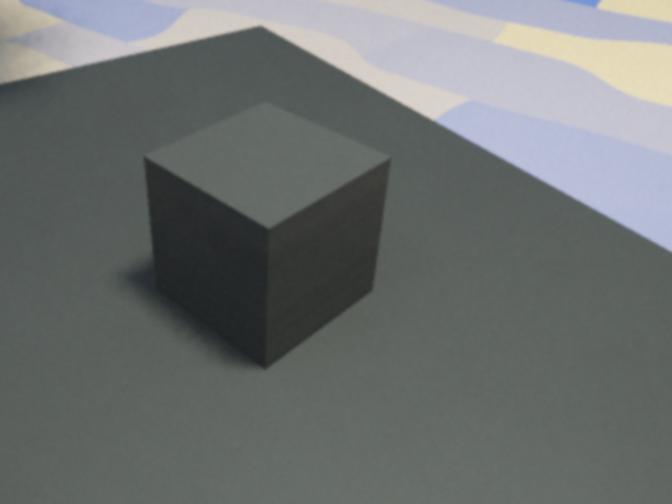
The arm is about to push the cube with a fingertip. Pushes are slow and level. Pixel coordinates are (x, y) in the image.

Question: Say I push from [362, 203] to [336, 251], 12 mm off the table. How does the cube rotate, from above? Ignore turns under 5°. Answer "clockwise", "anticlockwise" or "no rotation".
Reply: clockwise
